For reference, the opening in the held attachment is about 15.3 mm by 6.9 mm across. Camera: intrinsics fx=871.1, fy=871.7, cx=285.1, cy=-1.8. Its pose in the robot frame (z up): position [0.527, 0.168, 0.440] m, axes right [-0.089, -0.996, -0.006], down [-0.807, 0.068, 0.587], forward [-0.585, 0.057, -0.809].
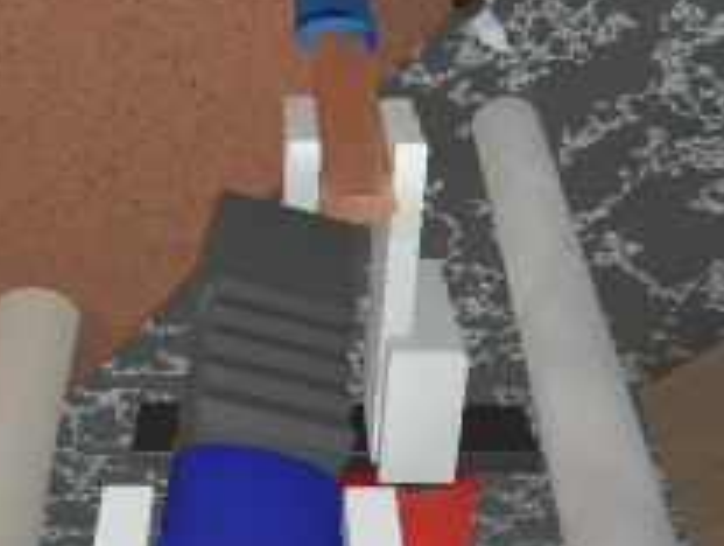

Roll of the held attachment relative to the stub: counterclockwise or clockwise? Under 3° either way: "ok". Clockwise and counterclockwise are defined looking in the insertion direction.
Clockwise

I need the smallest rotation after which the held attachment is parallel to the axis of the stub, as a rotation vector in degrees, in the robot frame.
[3, 0, 0]

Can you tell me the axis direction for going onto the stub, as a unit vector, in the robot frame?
[-0.12, 0.03, -0.99]

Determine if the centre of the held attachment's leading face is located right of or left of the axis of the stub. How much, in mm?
Left, 16 mm

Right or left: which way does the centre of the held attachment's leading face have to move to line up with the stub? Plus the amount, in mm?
Right, 16 mm

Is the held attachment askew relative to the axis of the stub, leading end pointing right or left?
Right

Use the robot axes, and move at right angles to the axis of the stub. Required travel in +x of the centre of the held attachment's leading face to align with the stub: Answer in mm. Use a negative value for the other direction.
-1
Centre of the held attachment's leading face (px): (275, 237)
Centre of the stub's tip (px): (359, 208)
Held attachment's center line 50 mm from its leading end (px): (255, 513)
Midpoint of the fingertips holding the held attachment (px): (248, 531)
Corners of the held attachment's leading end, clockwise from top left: (221, 186), (355, 222), (326, 284), (198, 251)
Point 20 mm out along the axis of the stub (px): (369, 291)
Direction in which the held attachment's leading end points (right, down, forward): [0.04, -0.48, 0.88]
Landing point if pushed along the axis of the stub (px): (275, 210)
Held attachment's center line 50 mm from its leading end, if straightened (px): (278, 513)
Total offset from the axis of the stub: 16 mm
